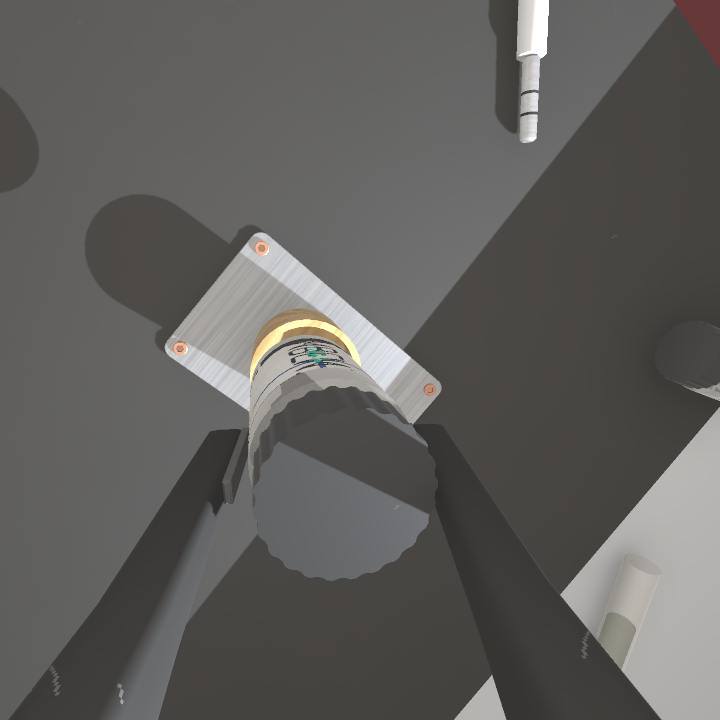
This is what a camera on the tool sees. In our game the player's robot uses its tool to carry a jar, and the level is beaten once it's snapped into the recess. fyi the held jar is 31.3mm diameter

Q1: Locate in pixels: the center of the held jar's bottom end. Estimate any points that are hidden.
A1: (305, 386)
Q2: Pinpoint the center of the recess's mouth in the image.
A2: (307, 374)
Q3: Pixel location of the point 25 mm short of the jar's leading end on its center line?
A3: (316, 414)
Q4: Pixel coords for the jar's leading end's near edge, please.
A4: (292, 342)
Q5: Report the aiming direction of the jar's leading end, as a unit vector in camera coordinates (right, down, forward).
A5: [-0.23, -0.22, 0.95]
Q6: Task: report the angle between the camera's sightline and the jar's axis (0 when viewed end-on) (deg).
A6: 17
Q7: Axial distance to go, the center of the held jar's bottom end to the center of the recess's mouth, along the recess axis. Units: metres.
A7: 0.0222 m
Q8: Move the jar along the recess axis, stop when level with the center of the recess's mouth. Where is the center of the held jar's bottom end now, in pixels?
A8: (300, 367)
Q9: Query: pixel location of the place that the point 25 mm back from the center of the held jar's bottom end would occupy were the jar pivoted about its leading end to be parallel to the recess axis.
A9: (313, 416)
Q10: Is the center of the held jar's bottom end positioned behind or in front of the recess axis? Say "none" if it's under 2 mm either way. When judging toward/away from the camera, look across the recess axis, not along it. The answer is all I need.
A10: in front
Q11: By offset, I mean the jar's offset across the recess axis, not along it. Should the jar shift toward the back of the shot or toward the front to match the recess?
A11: Toward the back
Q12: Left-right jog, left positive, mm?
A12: -1.6 mm
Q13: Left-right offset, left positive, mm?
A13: 1.6 mm
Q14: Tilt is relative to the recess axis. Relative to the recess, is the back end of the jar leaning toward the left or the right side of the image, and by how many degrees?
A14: Toward the right side, 2 degrees
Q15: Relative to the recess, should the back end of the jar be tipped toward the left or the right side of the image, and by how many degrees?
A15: Toward the left side, 2 degrees
